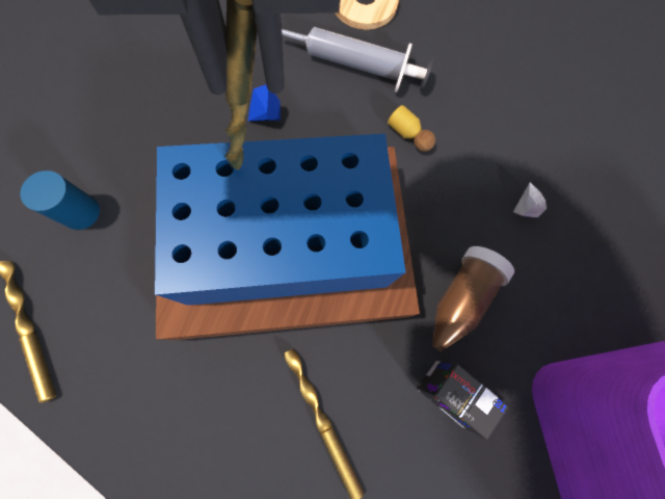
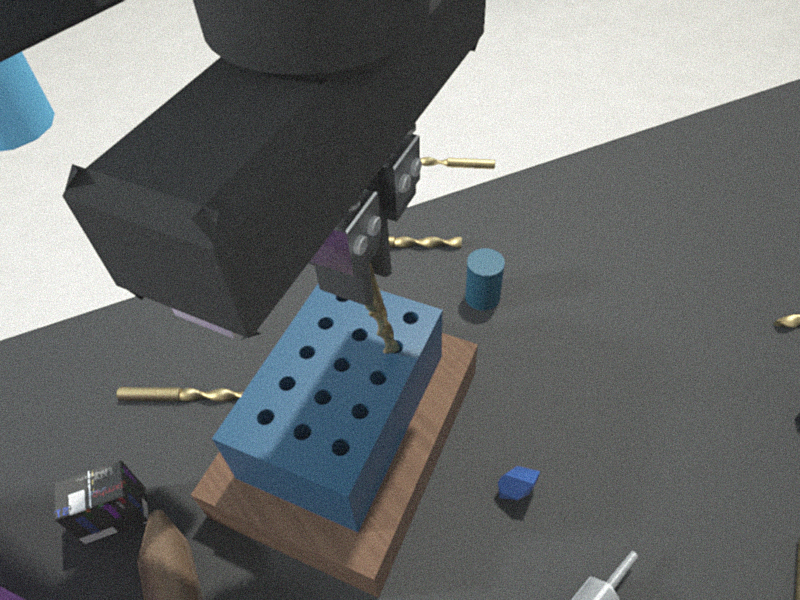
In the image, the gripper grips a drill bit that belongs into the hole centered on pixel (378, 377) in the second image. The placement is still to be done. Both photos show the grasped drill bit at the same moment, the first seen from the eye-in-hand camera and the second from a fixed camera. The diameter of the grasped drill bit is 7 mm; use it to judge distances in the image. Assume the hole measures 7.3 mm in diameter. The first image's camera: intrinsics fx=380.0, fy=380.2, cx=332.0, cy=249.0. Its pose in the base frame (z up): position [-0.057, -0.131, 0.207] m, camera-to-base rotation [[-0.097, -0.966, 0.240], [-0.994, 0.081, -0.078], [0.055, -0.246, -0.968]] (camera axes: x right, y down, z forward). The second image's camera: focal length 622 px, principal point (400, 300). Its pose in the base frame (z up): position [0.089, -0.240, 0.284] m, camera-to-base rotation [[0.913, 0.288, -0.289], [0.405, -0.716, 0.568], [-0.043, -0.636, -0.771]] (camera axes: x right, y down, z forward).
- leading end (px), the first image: (233, 162)
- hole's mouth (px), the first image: (267, 165)
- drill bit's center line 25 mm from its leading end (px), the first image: (235, 127)
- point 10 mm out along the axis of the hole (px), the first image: (264, 153)
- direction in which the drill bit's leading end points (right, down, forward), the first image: [-0.27, 0.25, 0.93]
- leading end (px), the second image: (391, 349)
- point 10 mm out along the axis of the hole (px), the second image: (376, 364)
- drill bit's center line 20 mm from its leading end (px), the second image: (383, 329)
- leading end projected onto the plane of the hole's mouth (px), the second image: (391, 354)
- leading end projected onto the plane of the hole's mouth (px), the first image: (235, 166)

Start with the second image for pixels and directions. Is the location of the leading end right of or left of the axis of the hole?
right

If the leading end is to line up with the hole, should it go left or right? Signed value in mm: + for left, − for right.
6.7

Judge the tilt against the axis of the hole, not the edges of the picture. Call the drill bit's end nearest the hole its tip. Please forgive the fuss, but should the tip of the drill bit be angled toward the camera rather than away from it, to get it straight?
Yes

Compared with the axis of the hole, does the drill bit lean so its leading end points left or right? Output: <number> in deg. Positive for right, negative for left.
6

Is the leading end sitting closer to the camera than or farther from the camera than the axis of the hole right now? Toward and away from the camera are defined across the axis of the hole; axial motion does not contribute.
farther

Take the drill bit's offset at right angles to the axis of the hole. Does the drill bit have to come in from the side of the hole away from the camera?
Yes

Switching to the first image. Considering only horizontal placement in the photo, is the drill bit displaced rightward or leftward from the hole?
It's displaced leftward.

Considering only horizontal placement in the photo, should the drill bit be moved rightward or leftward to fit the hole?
It should be moved rightward.
